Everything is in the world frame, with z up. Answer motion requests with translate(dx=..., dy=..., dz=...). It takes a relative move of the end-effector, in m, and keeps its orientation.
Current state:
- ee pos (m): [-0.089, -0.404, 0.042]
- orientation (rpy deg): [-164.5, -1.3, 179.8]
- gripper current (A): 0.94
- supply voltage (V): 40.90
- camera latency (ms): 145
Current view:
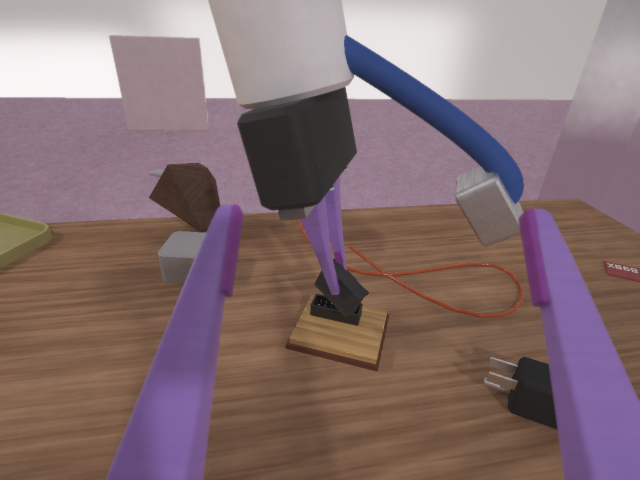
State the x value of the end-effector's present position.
-0.089

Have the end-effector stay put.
translate(dx=0.000, dy=0.000, dz=0.000)

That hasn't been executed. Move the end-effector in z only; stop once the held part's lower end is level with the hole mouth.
translate(dx=0.000, dy=0.000, dz=-0.013)
